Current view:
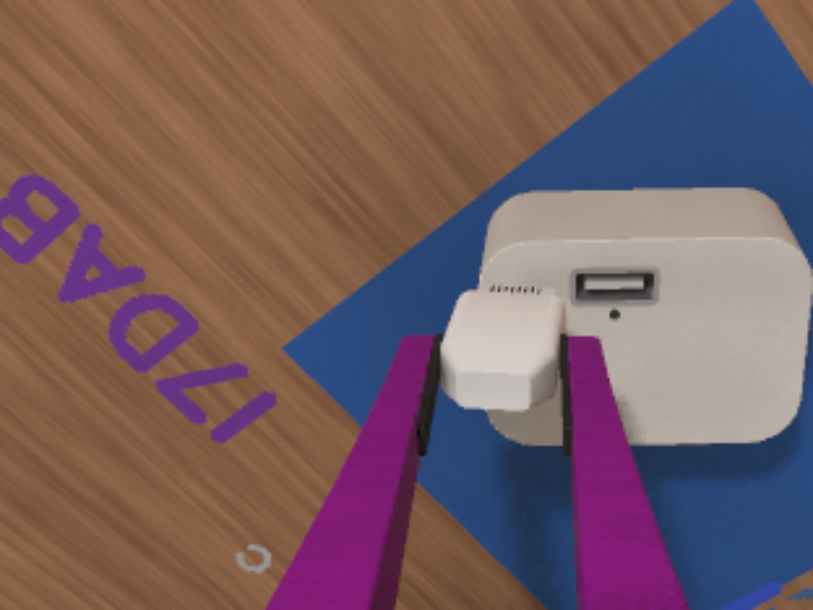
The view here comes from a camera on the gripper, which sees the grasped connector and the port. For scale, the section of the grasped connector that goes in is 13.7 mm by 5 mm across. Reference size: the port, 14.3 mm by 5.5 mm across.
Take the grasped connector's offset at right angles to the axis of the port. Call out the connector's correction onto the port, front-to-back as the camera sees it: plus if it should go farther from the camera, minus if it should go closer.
+0.9 mm
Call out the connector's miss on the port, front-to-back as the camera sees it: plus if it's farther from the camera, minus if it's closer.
-0.9 mm
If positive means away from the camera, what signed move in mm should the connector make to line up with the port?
+0.9 mm
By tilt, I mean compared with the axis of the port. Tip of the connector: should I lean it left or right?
Left.
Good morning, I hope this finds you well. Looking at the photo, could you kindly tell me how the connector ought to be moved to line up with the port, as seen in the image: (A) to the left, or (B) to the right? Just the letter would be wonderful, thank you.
B
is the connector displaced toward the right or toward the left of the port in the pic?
toward the left
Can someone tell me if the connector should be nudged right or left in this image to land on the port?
It should be nudged right.
